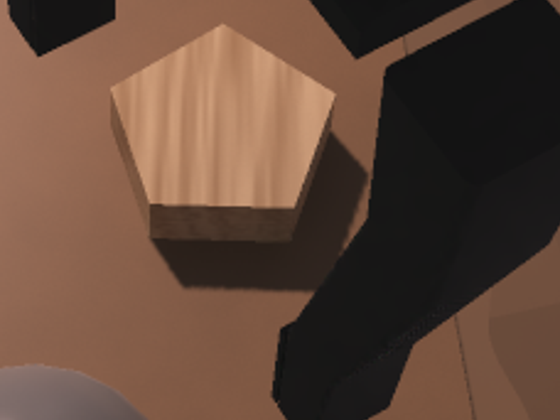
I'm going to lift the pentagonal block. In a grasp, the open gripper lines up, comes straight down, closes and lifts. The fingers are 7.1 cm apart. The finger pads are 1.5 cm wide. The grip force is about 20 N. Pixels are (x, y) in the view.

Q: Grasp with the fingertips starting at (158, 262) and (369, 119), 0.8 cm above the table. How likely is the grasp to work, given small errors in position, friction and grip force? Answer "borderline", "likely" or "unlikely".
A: borderline
